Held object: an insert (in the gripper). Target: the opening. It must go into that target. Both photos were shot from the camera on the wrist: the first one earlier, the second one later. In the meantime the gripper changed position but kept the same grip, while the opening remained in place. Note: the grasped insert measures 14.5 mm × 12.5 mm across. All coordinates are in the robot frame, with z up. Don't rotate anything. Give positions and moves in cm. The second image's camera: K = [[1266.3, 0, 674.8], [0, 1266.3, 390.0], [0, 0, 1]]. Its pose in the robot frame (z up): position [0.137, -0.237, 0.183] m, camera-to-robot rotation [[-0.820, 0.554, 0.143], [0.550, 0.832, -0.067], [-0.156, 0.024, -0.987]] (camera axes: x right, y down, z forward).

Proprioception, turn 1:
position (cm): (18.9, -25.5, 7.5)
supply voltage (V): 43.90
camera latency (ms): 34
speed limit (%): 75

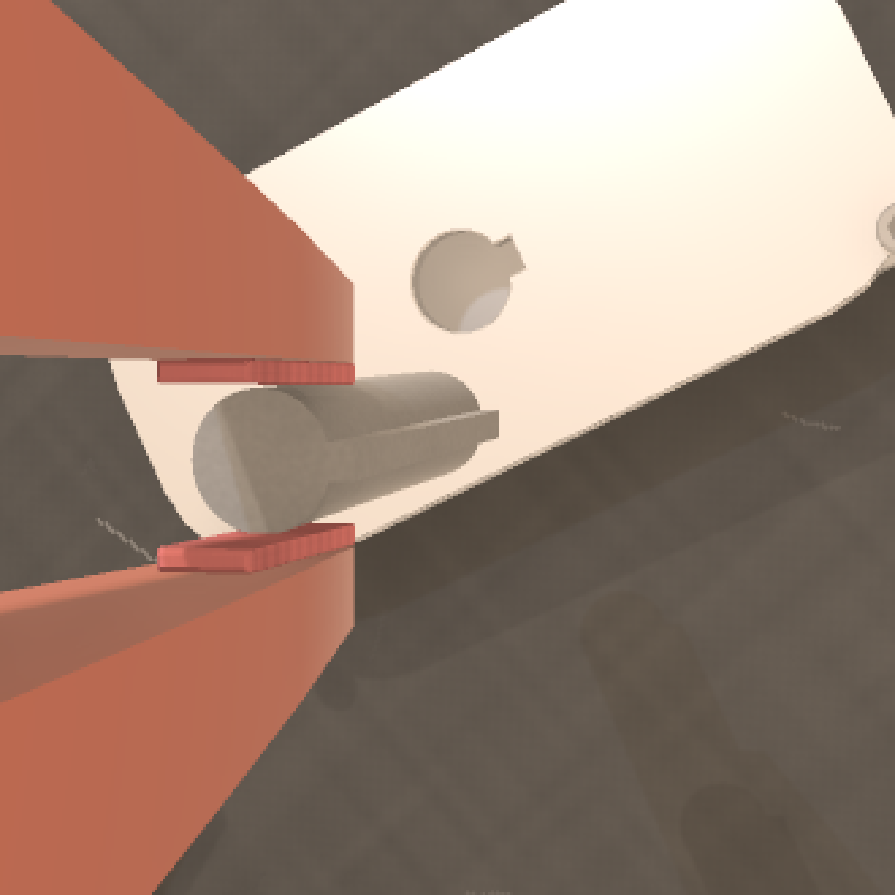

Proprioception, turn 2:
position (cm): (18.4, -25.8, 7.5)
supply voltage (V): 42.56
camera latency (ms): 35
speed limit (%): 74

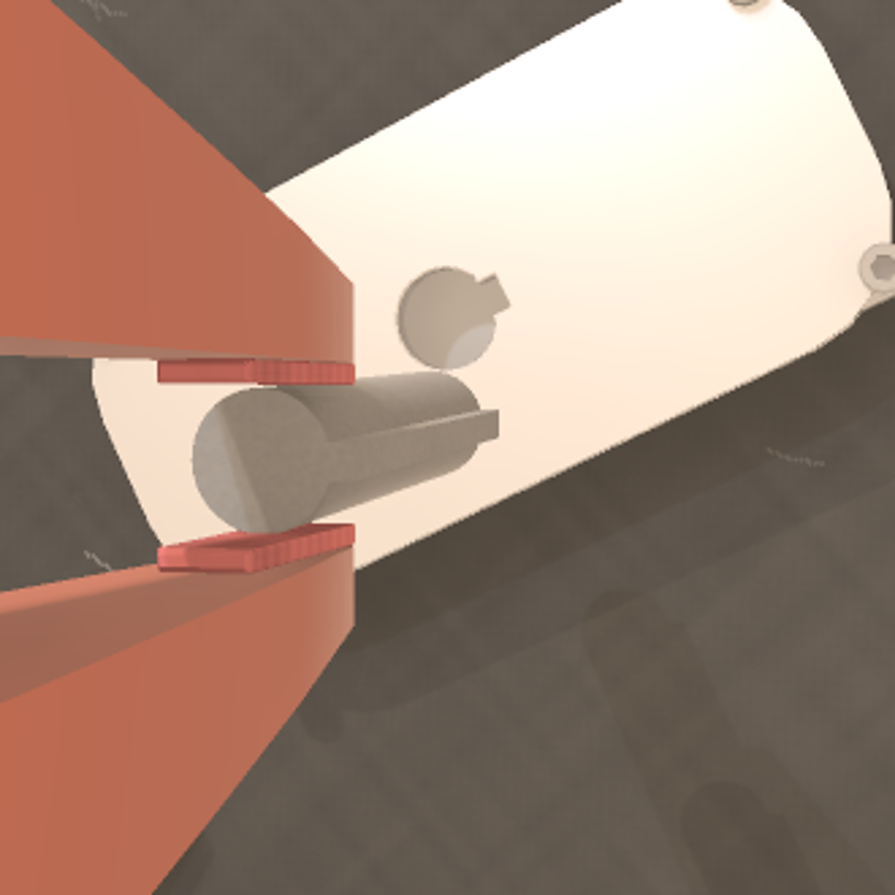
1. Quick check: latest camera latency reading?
35 ms
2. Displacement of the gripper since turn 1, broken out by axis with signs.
(-0.5, -0.3, 0.0)
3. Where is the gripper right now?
(18.4, -25.8, 7.5)
